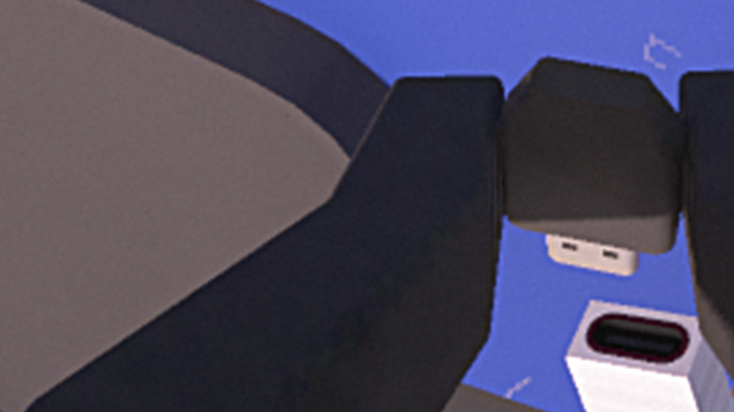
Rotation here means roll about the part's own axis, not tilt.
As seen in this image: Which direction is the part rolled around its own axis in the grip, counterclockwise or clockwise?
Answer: clockwise
